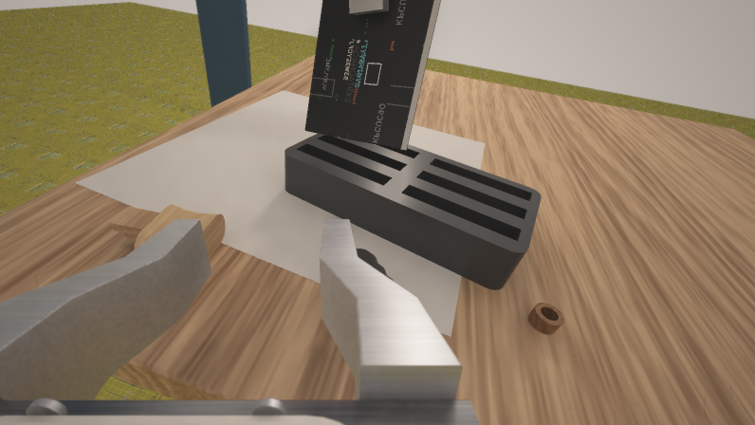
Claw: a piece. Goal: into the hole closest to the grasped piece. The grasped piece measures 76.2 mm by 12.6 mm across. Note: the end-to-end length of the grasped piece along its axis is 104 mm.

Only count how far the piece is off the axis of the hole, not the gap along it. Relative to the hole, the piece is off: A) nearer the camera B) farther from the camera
A
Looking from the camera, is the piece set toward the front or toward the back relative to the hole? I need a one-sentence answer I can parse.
It is set toward the front.
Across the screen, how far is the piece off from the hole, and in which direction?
6 mm to the right
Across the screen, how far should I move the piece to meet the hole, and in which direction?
6 mm to the left
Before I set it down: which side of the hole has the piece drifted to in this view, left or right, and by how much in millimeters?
Right, 6 millimeters
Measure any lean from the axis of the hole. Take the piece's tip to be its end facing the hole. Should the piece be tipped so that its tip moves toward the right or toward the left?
Its tip should move toward the right.
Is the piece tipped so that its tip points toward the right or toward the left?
Its tip points toward the left.
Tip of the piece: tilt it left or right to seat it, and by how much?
Right by 3°
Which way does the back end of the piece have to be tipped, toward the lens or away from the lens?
Toward the lens
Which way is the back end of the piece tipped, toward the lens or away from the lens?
Away from the lens
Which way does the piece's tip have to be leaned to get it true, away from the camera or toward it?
Away
